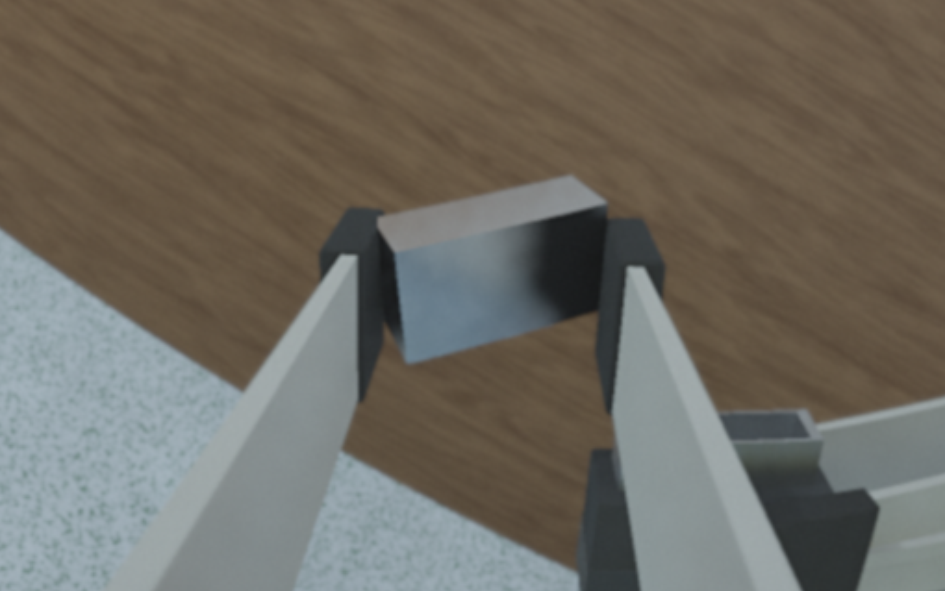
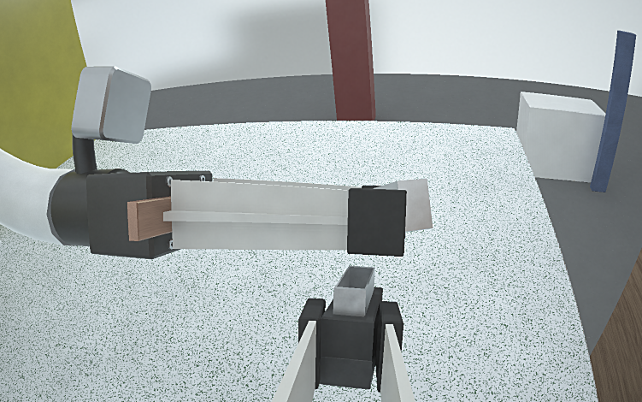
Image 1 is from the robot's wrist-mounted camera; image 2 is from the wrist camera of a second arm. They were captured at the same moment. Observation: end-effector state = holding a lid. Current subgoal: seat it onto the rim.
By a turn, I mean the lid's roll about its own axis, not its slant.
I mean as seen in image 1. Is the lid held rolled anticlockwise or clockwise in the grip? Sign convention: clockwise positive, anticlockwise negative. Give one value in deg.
-24
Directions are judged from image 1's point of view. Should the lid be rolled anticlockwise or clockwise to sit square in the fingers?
clockwise
